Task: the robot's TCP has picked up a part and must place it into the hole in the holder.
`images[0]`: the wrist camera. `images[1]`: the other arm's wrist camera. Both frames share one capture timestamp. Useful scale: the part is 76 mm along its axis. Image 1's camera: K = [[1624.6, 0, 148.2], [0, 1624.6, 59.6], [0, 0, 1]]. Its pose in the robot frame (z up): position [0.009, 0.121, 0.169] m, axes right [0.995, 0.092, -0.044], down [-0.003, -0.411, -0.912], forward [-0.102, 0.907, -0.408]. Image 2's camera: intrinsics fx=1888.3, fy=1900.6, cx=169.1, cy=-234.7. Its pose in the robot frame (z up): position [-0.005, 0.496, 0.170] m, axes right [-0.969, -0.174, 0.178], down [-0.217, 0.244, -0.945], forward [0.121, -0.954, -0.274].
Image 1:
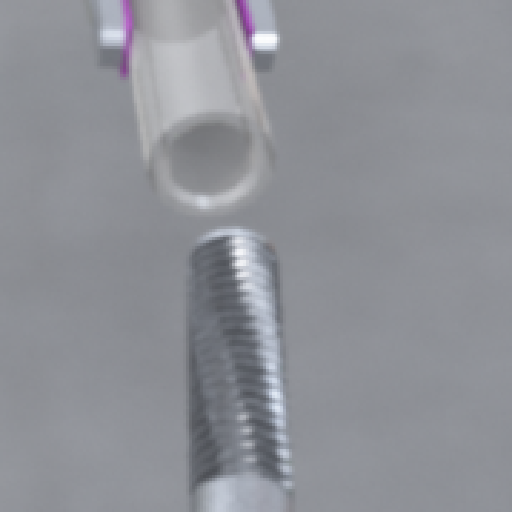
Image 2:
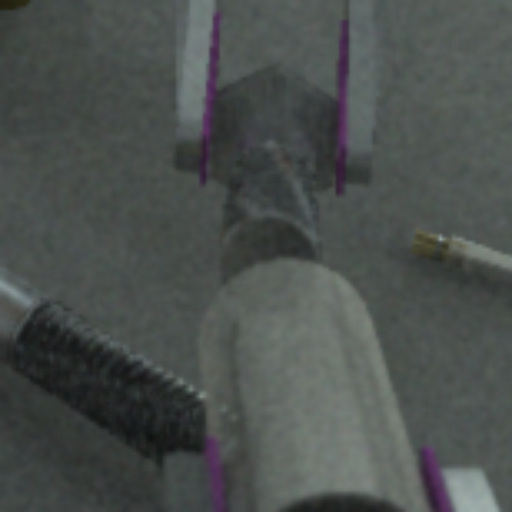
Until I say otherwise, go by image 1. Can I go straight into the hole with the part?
Not yet. Swing the part's tail end 7.2 degrees right and 5.1 degrees to the near side, pivoting on its leading end. Then guide it straight in.
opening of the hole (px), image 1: [211, 164]
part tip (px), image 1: [232, 258]
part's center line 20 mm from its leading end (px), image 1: [236, 379]
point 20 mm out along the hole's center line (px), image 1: [230, 255]
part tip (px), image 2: [269, 263]
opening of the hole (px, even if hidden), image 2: [286, 343]
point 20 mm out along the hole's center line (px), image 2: [271, 266]
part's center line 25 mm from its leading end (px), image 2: [271, 210]
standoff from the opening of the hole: 21 mm
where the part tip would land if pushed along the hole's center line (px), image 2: [285, 342]
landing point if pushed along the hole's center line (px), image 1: [212, 165]
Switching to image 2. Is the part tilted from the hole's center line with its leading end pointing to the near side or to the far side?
near side
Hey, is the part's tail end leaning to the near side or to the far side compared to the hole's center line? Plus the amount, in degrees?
8.0 degrees to the far side
